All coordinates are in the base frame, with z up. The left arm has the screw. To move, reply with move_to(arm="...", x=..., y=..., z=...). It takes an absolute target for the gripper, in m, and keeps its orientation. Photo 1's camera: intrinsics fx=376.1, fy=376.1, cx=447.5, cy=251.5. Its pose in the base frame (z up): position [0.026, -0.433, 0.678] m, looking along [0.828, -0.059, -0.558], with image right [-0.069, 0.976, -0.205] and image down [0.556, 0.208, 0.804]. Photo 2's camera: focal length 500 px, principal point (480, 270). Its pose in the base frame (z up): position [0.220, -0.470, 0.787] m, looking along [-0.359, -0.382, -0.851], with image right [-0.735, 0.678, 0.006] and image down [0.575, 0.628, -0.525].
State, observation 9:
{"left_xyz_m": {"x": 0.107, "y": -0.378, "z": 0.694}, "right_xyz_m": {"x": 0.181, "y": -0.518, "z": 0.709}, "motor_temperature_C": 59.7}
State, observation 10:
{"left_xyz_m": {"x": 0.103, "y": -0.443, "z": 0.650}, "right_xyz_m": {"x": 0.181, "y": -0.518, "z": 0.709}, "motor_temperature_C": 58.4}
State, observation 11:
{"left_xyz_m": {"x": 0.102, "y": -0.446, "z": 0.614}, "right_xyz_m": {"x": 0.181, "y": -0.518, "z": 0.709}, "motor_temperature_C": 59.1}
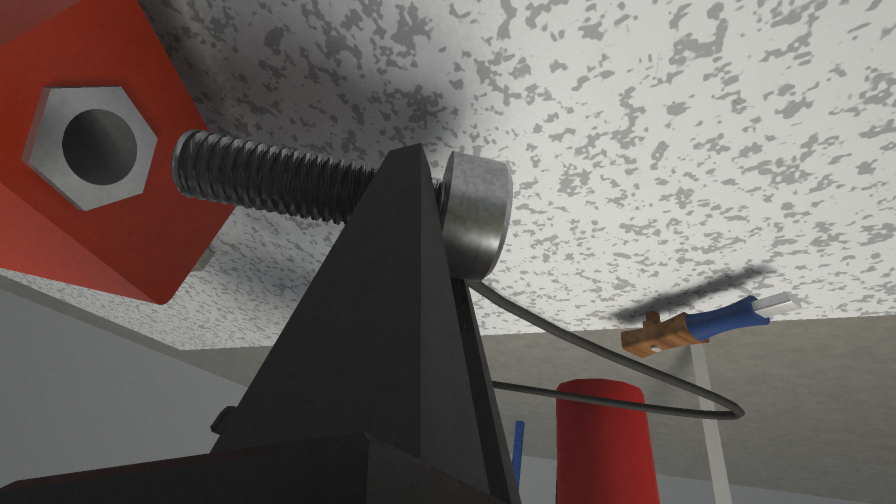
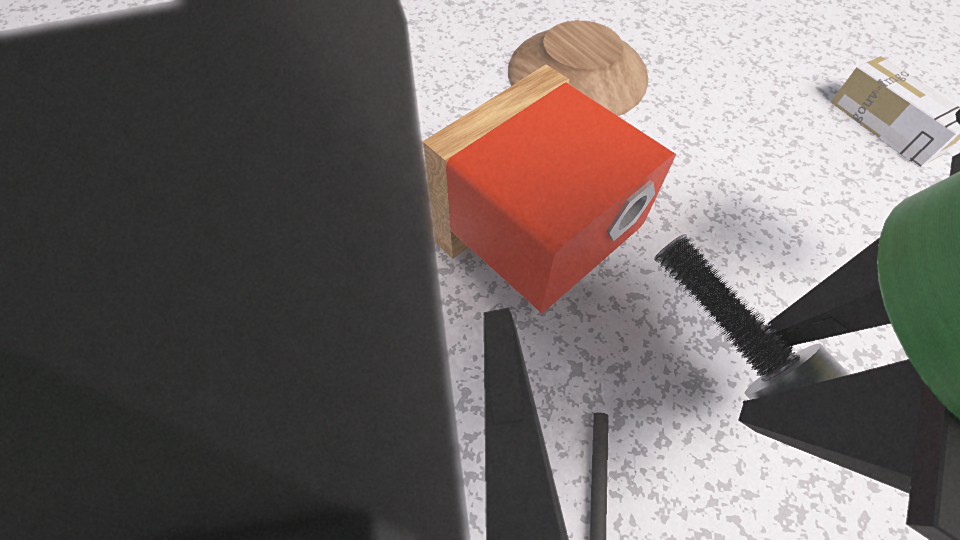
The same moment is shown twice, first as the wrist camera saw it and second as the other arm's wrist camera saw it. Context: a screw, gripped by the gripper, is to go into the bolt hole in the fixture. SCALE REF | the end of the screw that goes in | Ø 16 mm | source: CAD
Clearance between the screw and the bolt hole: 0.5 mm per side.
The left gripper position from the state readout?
{"x": 0.102, "y": -0.446, "z": 0.614}
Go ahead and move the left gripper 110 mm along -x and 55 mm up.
move_to(arm="left", x=-0.008, y=-0.446, z=0.669)
